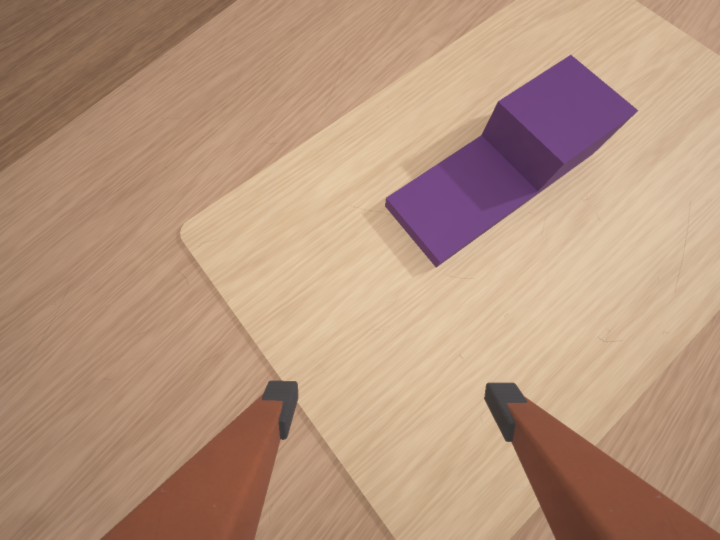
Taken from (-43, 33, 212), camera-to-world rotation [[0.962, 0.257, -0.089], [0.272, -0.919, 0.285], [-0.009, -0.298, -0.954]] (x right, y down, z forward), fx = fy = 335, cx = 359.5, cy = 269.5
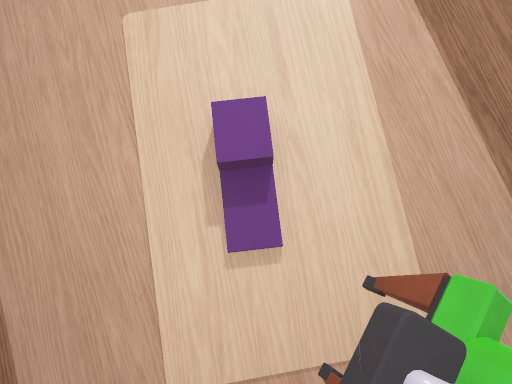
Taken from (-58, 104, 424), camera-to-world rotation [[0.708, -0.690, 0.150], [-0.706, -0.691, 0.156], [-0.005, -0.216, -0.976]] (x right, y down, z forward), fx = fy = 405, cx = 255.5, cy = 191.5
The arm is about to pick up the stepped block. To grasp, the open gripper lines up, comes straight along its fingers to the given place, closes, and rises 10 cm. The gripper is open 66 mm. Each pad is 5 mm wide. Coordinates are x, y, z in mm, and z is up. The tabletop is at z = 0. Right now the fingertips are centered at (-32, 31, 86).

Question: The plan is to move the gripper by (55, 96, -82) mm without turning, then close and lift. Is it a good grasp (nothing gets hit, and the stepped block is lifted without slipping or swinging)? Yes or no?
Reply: No

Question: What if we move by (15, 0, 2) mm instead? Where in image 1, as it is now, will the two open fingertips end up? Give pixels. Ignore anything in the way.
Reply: (338, 402) and (530, 404)

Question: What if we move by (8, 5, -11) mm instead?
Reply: (328, 382) and (498, 384)

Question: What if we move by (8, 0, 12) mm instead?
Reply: (316, 398) and (523, 400)

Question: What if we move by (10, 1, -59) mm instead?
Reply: (337, 387) and (464, 388)
